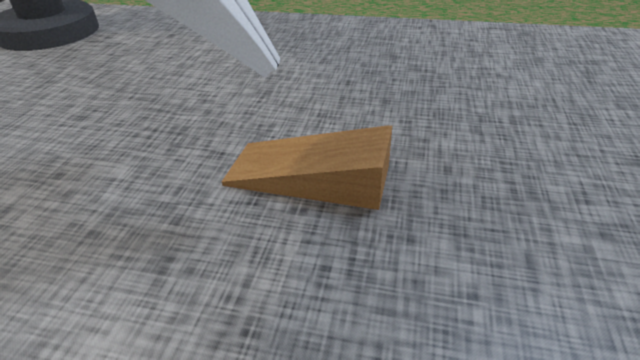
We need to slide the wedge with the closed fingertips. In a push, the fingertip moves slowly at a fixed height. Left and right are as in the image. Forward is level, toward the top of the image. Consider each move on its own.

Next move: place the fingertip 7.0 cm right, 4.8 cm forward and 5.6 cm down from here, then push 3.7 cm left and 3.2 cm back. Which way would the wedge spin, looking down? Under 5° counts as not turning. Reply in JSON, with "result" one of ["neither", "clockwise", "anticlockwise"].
{"result": "clockwise"}

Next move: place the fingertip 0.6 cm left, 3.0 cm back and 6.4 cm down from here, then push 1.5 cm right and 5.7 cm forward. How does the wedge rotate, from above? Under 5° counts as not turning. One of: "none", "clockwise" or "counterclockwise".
clockwise

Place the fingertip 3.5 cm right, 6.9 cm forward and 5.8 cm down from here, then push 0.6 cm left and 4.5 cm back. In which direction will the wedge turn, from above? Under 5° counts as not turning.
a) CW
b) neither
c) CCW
a
